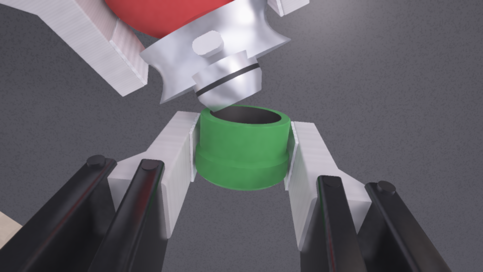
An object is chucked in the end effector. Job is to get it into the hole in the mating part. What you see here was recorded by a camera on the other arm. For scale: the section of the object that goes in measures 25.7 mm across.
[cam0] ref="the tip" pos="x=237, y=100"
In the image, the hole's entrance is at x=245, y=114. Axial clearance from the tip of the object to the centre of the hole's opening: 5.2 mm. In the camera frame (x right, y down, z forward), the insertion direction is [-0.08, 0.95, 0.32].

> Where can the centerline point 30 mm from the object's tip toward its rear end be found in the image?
x=201, y=25

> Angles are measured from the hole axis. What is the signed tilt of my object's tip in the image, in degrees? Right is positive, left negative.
30°

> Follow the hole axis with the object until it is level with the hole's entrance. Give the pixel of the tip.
x=236, y=114

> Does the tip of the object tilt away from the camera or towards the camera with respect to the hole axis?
towards

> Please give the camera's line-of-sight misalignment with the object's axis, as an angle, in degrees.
88°

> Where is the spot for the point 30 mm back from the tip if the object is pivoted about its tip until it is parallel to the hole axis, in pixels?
x=243, y=14

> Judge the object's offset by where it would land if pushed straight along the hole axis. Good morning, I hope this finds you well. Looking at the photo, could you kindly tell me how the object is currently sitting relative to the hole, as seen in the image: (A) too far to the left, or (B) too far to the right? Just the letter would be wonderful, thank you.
A

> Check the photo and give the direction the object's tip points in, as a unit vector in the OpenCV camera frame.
[0.43, 0.89, 0.16]
